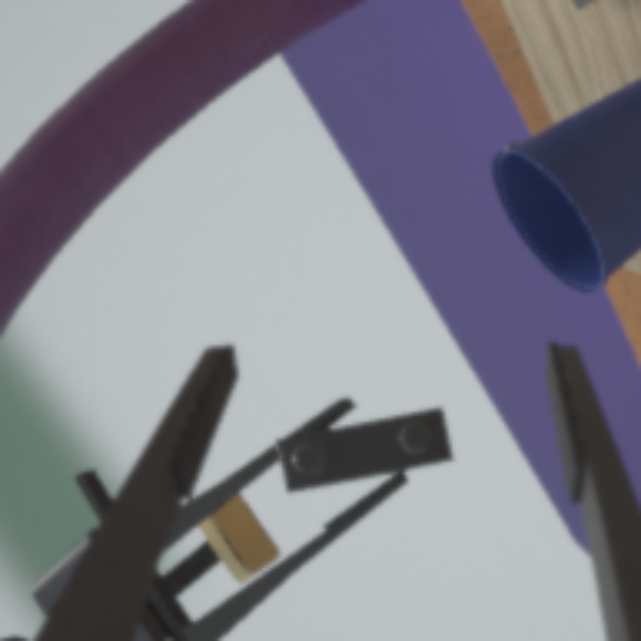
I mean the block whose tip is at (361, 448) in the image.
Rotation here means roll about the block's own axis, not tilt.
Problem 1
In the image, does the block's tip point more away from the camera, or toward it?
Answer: toward
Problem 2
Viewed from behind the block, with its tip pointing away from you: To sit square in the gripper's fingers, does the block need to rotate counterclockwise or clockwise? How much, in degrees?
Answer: 24.1° clockwise
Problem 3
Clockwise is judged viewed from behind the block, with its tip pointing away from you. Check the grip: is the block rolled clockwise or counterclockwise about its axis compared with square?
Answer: counterclockwise
